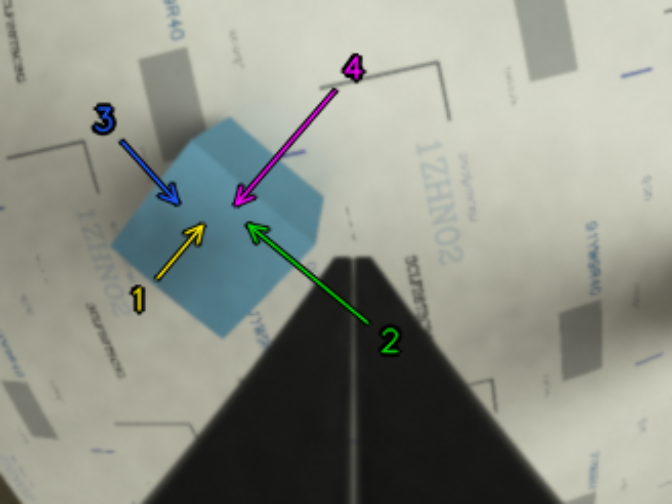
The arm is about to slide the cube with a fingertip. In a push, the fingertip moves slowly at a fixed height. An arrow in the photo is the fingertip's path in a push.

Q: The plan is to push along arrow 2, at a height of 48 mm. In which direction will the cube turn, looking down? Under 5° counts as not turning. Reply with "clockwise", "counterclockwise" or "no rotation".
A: counterclockwise

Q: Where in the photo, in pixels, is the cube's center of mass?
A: (224, 221)

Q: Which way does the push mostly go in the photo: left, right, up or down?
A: left

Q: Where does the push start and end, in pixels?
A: From (367, 323) to (249, 225)
